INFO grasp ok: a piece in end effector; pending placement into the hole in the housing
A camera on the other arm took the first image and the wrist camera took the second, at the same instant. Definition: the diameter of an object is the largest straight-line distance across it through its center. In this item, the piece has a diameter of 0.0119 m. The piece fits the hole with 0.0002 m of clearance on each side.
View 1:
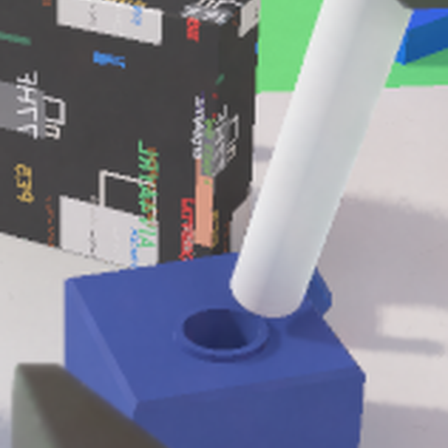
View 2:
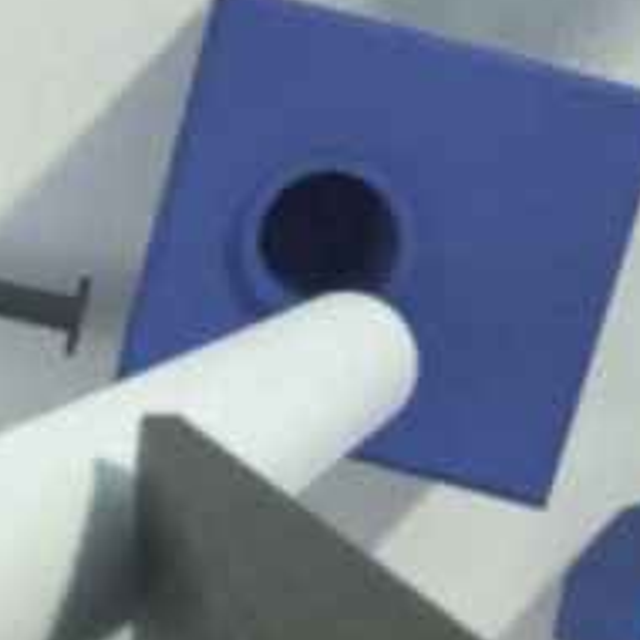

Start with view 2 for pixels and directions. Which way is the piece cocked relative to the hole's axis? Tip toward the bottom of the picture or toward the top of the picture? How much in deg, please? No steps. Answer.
Down, 1.2°

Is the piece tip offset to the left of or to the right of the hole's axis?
Right

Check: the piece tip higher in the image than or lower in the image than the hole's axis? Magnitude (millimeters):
Lower, 9.9 mm

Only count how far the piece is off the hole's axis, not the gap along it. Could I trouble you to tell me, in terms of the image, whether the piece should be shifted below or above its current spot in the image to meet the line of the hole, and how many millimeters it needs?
Above, 9.9 mm

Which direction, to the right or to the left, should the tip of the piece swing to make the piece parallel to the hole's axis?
Left

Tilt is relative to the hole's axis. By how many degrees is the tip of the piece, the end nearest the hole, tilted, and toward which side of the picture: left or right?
19.8° to the right
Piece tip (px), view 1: [267, 289]
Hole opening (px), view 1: [220, 329]
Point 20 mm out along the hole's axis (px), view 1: [225, 222]
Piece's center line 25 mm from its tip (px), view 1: [304, 184]
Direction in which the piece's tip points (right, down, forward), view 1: [-0.10, 0.66, 0.74]
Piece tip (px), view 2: [347, 361]
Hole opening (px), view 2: [329, 241]
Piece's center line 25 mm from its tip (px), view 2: [260, 413]
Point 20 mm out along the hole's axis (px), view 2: [352, 271]
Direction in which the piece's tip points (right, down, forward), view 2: [0.40, -0.11, 0.91]
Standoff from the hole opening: 3.7 mm
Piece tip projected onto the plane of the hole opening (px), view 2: [343, 354]
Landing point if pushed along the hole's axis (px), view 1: [265, 308]

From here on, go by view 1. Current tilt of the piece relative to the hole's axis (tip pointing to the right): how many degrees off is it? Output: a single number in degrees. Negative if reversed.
-10.6

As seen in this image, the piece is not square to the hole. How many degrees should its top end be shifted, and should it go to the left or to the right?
10.6 degrees, to the left
